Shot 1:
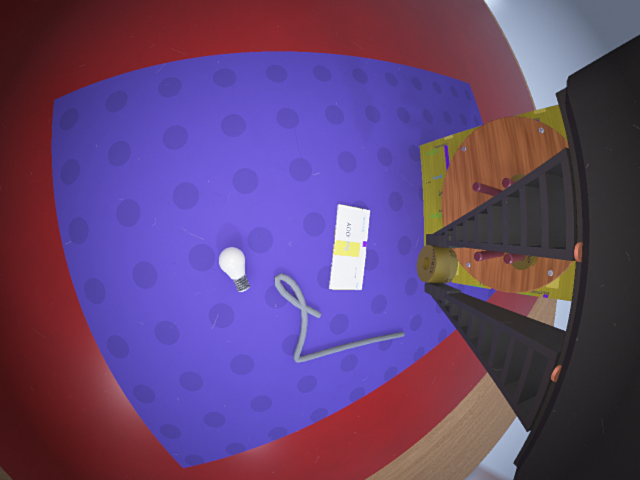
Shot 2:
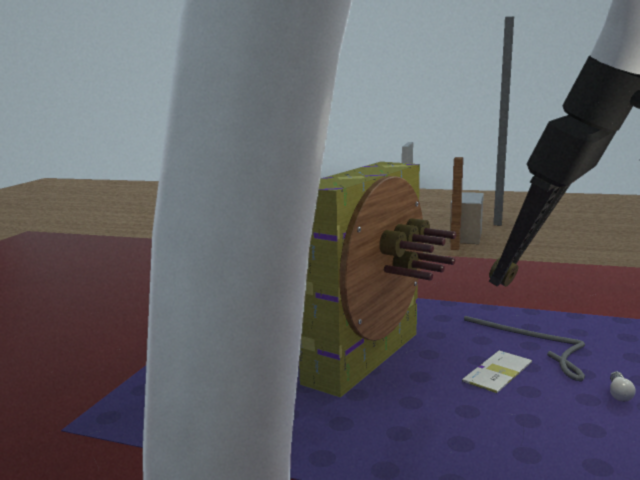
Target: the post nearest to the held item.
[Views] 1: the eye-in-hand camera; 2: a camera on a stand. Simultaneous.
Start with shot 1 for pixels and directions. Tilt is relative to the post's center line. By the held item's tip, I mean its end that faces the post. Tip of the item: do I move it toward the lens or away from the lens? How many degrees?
Away from the lens, 16°
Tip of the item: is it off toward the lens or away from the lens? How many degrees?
Toward the lens, 16°
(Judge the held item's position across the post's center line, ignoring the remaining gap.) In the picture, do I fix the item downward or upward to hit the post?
Fix it upward in the picture.
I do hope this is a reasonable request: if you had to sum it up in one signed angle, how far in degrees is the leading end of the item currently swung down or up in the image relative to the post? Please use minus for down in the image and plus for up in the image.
-12°
